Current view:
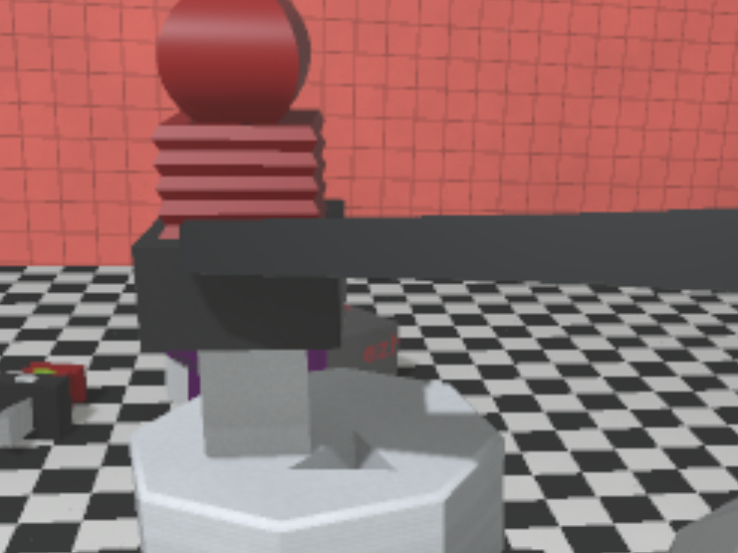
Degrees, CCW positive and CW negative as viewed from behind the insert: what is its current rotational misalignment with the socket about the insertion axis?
6°
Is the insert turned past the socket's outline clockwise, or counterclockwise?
counterclockwise
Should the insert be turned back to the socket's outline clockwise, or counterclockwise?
clockwise
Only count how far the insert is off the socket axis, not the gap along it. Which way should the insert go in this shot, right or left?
It should go right.
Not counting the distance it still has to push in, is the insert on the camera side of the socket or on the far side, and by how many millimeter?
On the far side, 4.1 mm.
